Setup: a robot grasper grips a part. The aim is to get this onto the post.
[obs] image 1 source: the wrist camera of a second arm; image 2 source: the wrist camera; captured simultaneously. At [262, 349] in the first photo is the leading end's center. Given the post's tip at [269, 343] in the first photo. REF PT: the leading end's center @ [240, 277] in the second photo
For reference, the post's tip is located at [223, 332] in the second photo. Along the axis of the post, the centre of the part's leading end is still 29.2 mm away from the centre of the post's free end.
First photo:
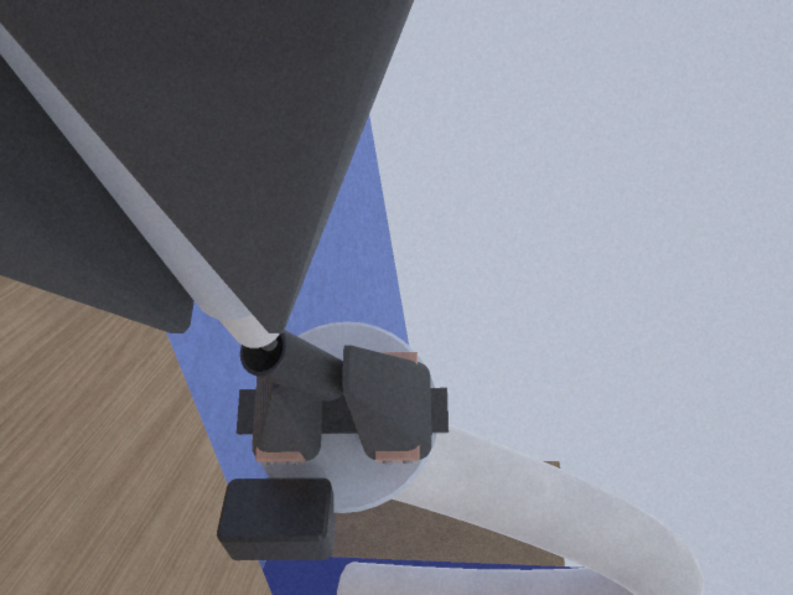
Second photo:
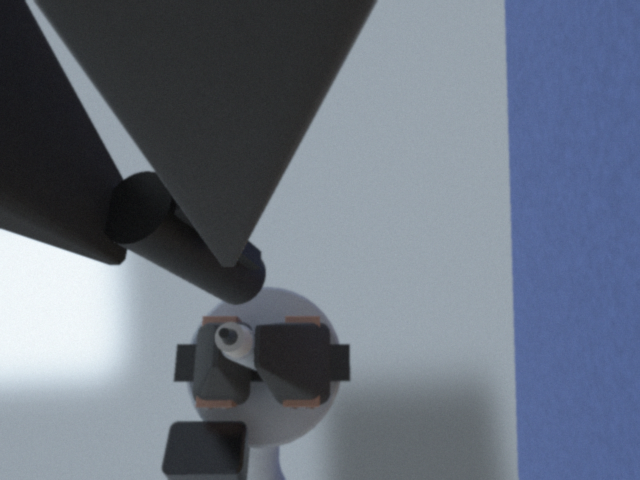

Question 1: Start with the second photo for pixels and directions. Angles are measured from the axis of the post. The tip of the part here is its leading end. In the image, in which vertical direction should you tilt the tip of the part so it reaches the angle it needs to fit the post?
Up

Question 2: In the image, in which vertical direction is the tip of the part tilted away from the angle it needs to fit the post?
Down

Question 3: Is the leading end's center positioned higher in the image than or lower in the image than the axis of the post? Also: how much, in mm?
9.1 mm higher

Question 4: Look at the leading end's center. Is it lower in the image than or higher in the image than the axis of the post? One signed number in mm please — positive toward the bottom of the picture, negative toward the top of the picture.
-9.1

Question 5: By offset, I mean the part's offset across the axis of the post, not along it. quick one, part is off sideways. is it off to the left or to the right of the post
to the right

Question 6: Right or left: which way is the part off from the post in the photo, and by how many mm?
Right, 8.3 mm
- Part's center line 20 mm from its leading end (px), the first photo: [301, 366]
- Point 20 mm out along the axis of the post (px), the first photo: [287, 374]
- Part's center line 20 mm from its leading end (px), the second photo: [194, 246]
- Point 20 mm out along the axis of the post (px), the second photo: [209, 322]
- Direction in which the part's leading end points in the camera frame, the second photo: [0.29, 0.38, 0.88]
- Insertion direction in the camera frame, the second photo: [-0.03, 0.31, 0.95]
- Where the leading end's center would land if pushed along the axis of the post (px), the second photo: [254, 301]
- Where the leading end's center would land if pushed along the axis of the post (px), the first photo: [230, 299]

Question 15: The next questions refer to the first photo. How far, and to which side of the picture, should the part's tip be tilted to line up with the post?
19° to the right

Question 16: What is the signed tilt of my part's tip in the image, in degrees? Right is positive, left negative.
-19°

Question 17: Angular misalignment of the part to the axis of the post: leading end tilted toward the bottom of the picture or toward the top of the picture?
Down
